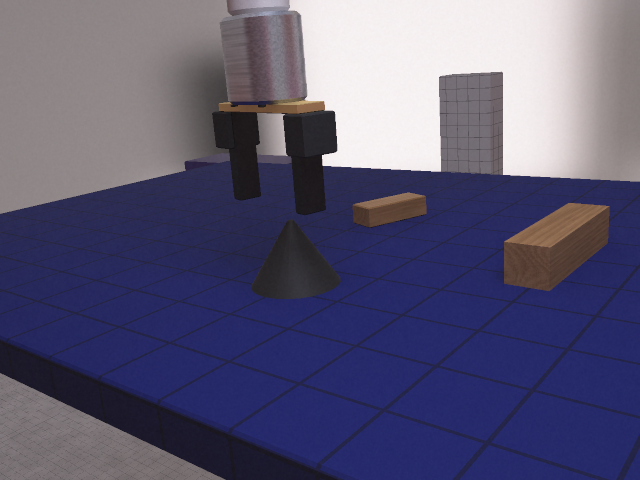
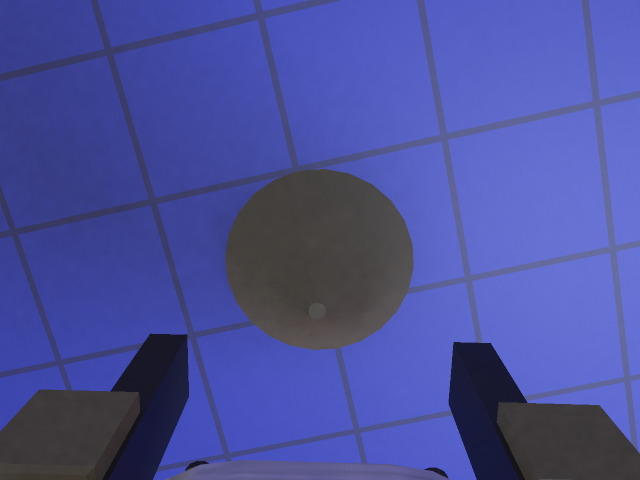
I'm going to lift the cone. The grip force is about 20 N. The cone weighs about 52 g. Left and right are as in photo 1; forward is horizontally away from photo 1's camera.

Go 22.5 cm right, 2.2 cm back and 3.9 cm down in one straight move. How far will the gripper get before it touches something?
About 20.1 cm
